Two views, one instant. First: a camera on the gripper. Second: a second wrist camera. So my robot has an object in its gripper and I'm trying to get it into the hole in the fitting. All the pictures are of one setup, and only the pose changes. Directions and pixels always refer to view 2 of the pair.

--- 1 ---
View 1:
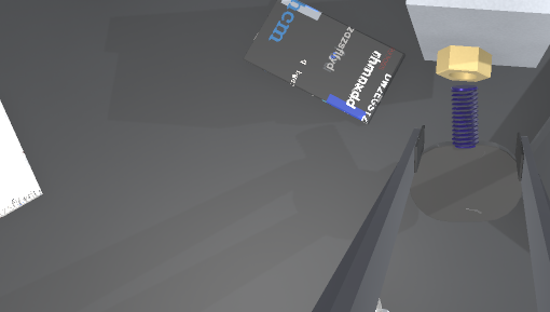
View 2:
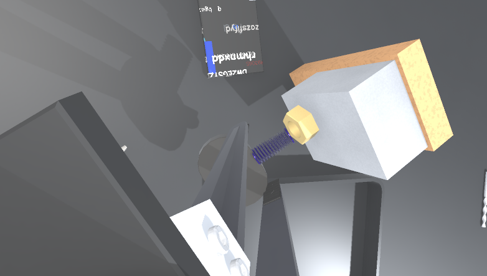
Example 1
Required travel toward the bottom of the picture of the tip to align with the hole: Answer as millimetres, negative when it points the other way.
-1.1
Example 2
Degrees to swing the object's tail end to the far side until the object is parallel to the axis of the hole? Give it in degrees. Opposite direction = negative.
-20
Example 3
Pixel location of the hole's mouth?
x=294, y=129

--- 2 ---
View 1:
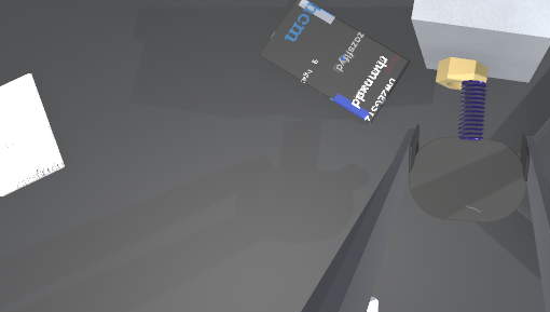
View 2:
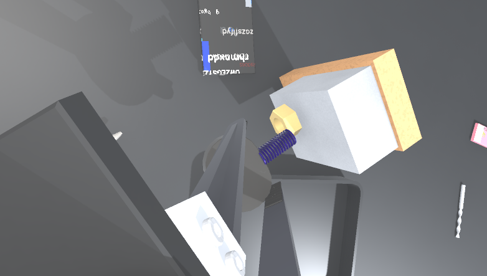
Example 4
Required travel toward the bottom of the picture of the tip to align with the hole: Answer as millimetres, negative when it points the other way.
-8.1
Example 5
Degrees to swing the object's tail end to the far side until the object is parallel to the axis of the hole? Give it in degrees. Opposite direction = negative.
-2
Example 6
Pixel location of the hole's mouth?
x=279, y=126

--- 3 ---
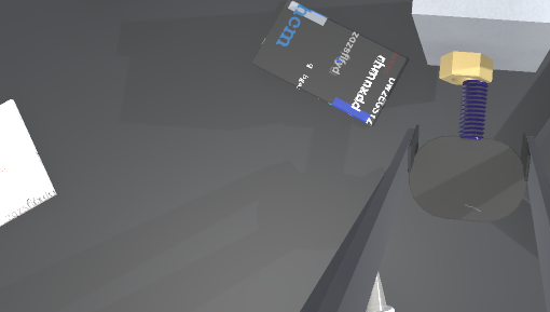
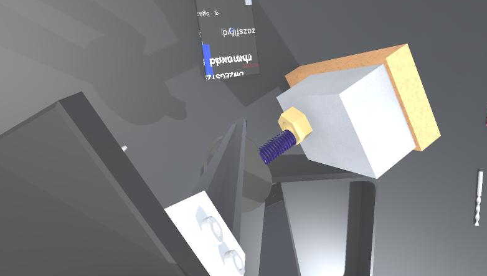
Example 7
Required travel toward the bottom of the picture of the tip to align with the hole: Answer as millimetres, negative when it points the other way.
-3.6
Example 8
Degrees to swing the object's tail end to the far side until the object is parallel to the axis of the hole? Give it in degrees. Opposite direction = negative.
2
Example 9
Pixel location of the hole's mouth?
x=288, y=130

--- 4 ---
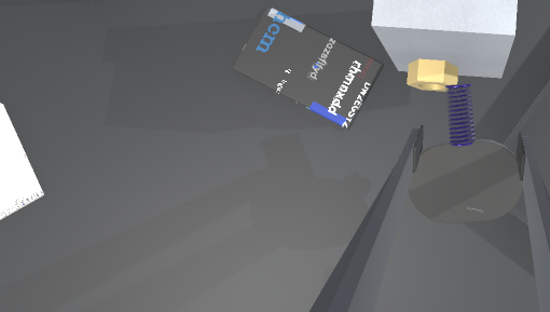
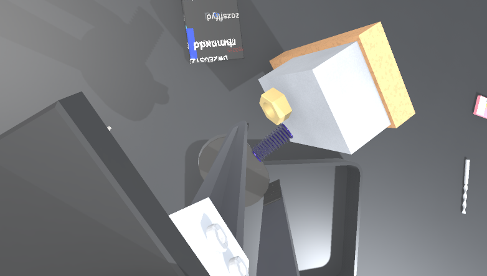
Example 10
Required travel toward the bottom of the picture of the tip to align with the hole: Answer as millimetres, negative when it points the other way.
-14.4
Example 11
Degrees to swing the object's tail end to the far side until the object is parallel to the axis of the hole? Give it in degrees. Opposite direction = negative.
-16
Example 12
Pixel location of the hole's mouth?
x=269, y=110
